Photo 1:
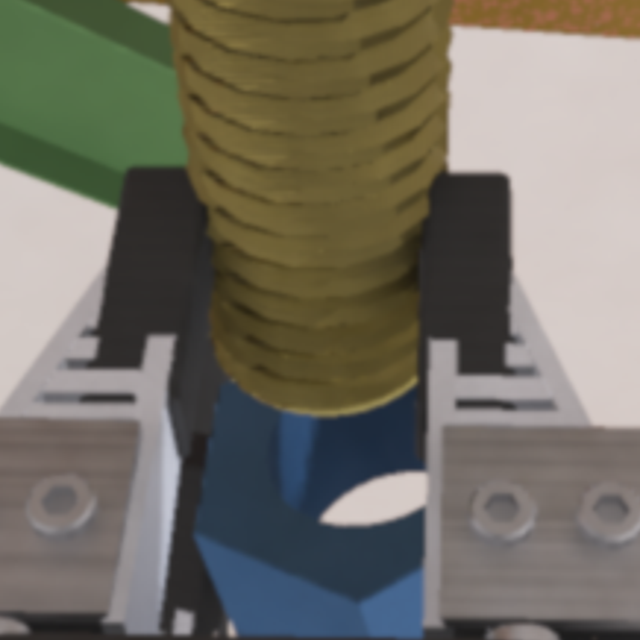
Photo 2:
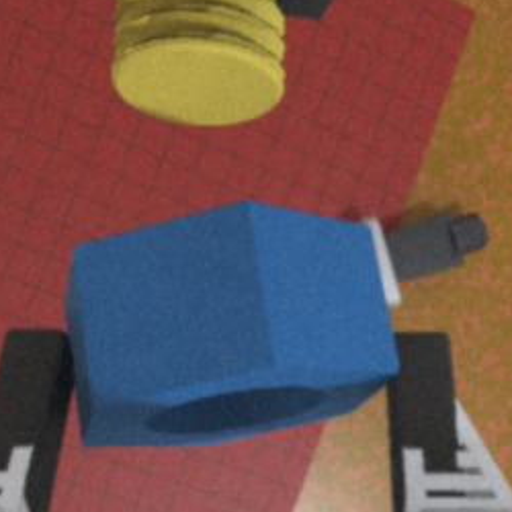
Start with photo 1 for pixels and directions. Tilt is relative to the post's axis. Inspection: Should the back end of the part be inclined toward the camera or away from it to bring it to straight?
The back end should be inclined 5° away from the camera.
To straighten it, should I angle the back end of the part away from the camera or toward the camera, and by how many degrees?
Away from the camera, 5 degrees
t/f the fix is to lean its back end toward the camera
false
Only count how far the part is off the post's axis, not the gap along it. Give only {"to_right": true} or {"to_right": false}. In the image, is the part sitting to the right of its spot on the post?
{"to_right": true}
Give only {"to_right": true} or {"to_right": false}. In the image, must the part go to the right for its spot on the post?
{"to_right": false}
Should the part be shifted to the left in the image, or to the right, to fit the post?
It should be shifted to the left.
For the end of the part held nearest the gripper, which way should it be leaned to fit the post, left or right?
left
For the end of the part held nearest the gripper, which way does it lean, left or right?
right
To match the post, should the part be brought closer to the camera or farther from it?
Closer
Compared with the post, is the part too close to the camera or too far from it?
Too far
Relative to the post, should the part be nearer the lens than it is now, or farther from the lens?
Nearer
